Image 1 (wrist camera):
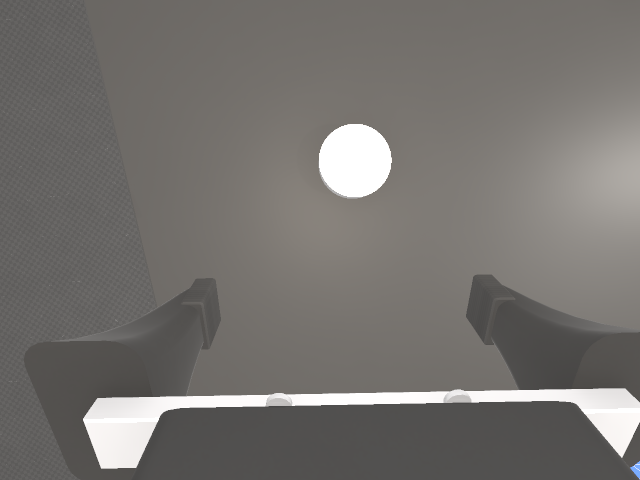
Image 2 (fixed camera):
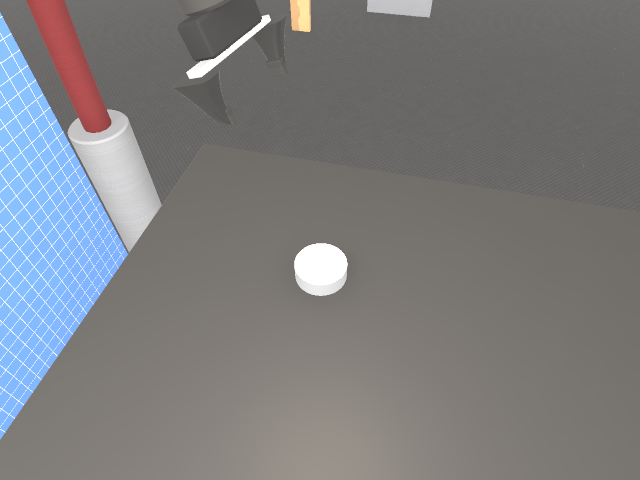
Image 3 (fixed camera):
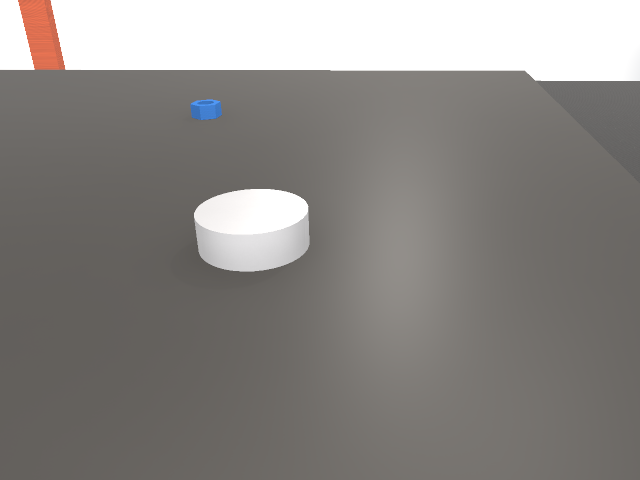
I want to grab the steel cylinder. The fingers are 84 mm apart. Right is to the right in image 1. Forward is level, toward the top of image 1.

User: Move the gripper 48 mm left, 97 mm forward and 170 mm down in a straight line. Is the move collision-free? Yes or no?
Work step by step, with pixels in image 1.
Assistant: Path of the gripper's tip: [344, 298] to [266, 131]
Height above the table: 198 mm to 29 mm
Nothing is in the way.
Answer: Yes
